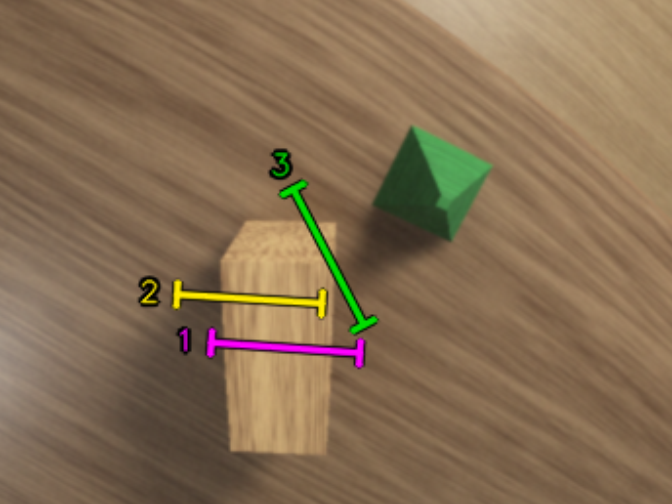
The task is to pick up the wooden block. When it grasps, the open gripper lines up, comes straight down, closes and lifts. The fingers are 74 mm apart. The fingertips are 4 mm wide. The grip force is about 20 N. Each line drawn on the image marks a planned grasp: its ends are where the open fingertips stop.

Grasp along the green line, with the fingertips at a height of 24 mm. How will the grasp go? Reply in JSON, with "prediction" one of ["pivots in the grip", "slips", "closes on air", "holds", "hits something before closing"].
{"prediction": "slips"}
